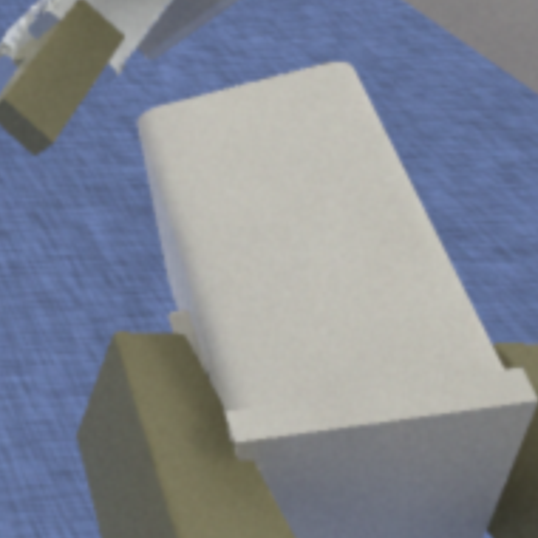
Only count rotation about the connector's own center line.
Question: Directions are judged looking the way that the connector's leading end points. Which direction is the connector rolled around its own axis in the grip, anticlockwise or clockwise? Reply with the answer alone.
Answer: Anticlockwise
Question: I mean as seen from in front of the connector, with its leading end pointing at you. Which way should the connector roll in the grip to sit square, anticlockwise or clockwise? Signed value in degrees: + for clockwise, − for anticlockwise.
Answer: -27
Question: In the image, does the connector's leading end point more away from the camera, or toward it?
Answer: Away
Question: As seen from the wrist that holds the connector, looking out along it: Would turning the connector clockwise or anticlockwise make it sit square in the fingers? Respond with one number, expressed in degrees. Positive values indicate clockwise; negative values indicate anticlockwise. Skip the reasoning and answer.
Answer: 27
